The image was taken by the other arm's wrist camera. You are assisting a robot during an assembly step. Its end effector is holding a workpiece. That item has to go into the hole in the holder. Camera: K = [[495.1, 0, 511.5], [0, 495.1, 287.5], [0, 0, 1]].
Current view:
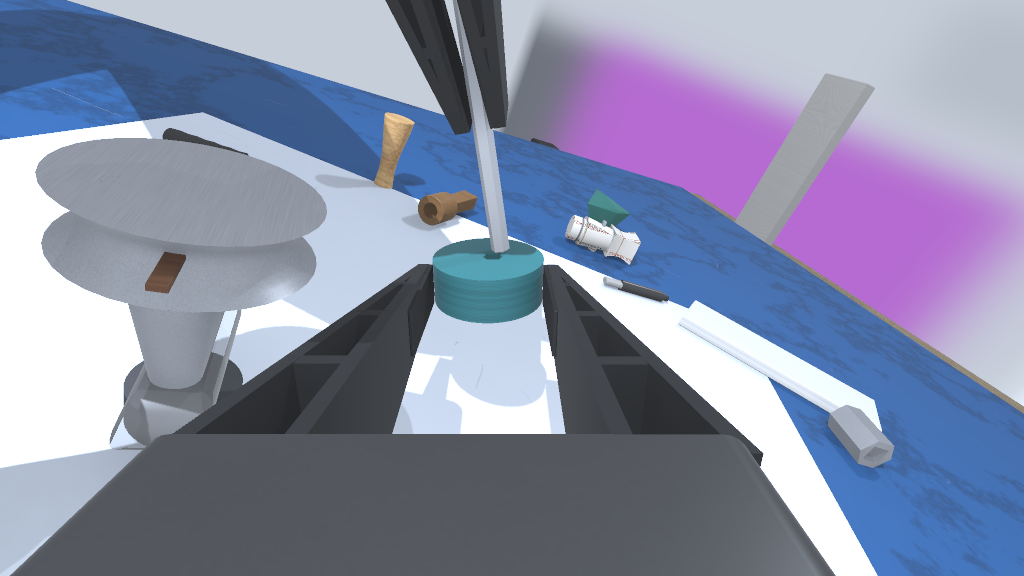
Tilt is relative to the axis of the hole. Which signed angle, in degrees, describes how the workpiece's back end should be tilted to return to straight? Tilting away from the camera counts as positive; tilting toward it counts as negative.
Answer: -1.8°
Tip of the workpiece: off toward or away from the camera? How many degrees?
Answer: Toward, 1.8°
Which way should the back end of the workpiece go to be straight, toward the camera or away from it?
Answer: Toward the camera, by 1.8°.
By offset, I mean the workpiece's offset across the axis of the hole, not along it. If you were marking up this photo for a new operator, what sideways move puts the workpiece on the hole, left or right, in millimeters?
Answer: Left, 2.9 mm
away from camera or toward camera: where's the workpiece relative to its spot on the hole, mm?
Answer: away from camera, 4.3 mm
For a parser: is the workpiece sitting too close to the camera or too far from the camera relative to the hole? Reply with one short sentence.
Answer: It is too far from the camera.
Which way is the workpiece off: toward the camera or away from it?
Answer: Away from the camera, 4.3 mm.
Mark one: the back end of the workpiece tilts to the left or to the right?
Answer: left
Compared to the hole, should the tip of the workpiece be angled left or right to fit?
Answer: Left.
